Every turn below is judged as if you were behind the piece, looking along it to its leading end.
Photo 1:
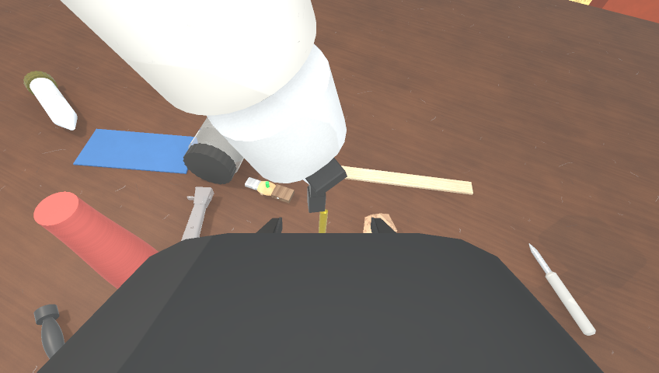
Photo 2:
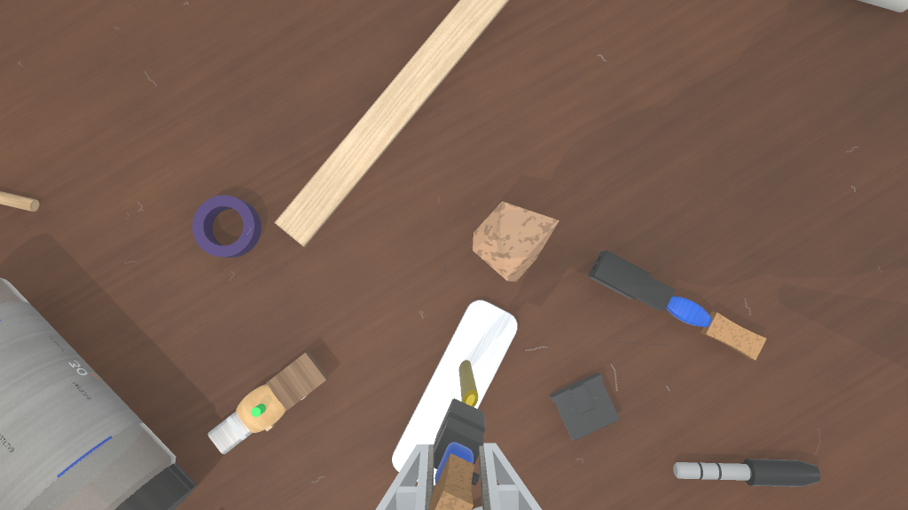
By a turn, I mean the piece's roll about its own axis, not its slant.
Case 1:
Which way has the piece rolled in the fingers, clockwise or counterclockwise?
Clockwise
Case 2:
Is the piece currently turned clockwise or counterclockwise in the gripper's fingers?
Clockwise
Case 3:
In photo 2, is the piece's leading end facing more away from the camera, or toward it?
Away
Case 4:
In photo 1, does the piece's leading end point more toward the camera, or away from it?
Away
